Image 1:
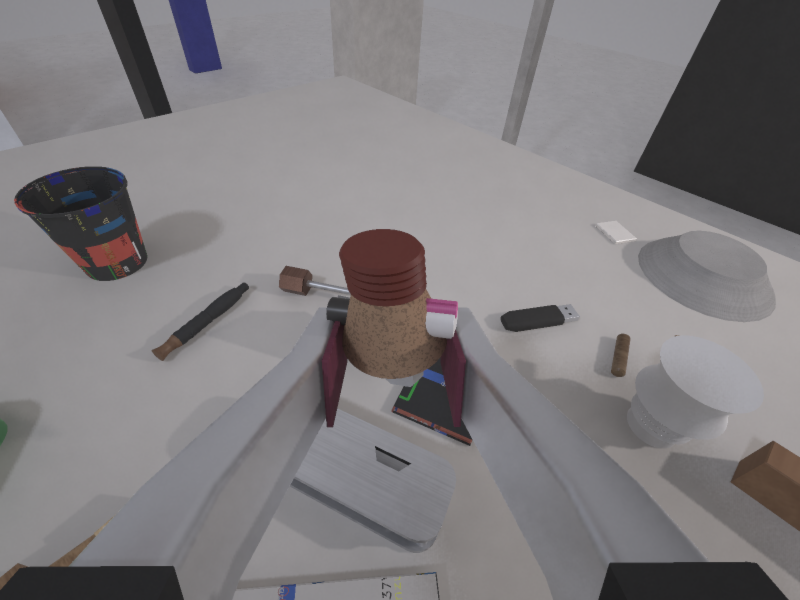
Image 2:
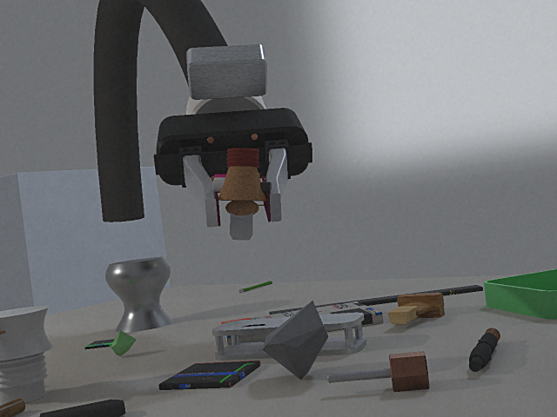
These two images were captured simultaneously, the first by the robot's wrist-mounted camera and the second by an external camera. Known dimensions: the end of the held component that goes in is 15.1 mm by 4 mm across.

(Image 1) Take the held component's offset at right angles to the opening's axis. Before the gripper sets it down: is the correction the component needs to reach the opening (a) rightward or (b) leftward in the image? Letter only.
b

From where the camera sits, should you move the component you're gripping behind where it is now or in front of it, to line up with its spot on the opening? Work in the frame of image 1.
In front

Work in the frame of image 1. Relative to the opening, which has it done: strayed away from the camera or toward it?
away

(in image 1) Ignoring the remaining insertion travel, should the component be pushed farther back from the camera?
No.

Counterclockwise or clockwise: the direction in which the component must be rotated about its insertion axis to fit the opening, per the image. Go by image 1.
clockwise

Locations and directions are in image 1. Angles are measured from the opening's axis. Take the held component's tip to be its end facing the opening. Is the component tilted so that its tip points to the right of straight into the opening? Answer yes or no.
yes

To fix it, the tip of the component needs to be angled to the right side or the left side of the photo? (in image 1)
It needs to be angled to the left side.

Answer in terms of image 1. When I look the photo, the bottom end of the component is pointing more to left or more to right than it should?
right
